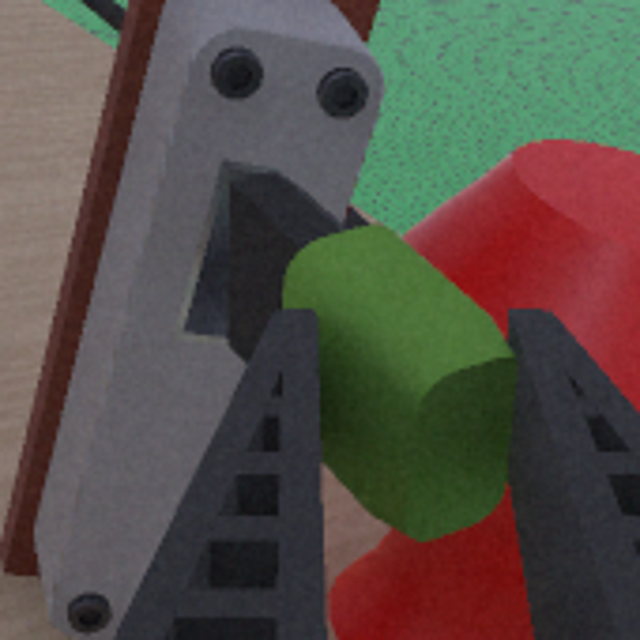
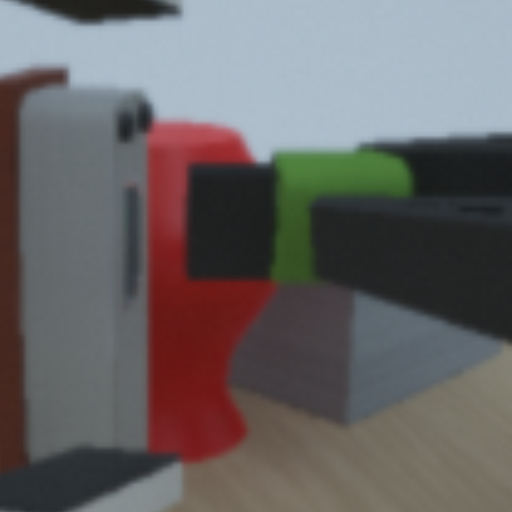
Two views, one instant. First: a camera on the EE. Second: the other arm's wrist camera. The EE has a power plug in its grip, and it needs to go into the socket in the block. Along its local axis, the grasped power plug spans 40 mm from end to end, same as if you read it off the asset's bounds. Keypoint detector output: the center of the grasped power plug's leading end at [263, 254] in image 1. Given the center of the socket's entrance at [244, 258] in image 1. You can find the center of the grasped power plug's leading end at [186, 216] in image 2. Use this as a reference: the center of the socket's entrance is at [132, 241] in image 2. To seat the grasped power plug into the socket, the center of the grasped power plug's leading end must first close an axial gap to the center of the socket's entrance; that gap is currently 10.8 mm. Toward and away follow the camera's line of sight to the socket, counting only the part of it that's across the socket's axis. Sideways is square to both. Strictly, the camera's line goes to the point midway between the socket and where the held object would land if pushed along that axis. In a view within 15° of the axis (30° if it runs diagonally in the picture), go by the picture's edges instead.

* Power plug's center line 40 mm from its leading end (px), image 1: [463, 451]
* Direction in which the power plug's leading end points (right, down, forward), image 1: [-0.50, -0.54, 0.67]
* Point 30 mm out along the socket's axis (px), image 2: [290, 253]
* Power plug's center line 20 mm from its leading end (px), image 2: [294, 216]
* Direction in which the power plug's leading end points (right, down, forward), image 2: [-0.99, 0.00, -0.13]
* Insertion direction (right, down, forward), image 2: [-0.98, -0.07, 0.17]
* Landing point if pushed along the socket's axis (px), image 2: [130, 213]
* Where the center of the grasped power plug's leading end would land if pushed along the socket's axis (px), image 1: [243, 212]

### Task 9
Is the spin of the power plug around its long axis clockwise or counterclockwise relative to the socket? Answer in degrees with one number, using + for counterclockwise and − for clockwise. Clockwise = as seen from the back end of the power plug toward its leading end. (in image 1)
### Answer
16

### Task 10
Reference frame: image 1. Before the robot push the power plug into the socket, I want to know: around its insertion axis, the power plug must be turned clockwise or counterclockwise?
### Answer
Clockwise

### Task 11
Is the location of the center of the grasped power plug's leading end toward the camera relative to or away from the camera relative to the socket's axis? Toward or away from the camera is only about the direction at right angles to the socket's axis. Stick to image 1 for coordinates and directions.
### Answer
Toward

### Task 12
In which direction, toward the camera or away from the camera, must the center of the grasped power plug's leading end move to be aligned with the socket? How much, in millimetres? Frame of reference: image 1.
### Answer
Away, 6 mm

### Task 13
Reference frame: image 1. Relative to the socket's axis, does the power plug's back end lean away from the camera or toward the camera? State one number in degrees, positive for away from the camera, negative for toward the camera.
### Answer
11

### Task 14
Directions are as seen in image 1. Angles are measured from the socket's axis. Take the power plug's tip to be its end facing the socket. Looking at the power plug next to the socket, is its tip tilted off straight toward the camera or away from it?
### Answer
Its tip is tilted off toward the camera.

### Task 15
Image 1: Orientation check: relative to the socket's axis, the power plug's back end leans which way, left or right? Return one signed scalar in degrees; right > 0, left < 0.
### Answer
14

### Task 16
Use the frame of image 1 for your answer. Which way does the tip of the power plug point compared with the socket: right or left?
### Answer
Left

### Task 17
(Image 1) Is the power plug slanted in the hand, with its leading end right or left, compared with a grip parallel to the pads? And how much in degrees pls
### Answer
Left, 30°

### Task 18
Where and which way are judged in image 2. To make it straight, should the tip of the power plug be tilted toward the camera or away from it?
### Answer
The tip should be tilted 17° away from the camera.

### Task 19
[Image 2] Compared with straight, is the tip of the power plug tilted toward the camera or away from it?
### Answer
The tip is tilted 17° toward the camera.
